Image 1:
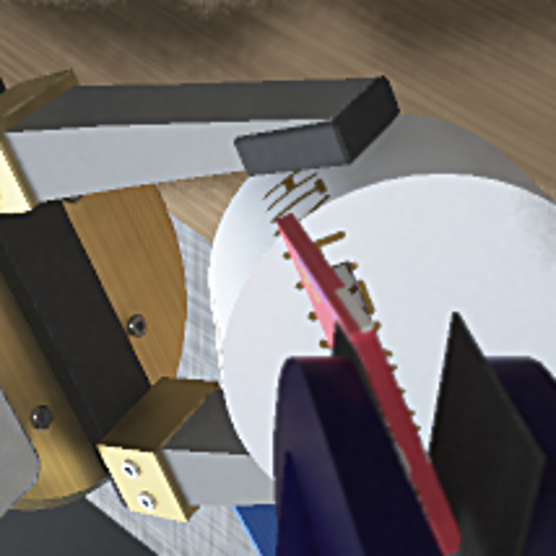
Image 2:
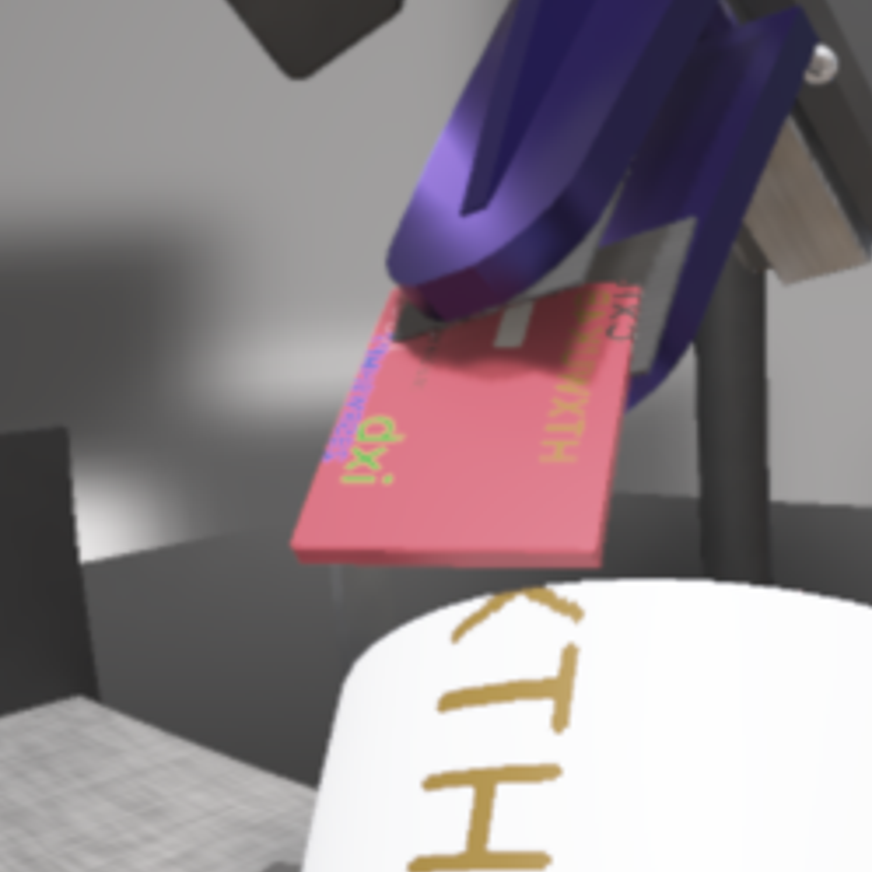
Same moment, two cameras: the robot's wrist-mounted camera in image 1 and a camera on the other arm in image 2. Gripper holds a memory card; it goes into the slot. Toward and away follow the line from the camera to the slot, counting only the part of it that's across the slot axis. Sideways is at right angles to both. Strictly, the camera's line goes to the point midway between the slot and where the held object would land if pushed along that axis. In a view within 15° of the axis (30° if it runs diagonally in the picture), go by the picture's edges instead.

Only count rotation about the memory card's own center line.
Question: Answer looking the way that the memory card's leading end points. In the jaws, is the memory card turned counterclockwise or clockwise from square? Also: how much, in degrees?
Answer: counterclockwise, 25°
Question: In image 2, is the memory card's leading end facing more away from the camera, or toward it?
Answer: toward
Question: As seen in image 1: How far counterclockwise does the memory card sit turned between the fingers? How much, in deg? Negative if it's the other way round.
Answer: 25
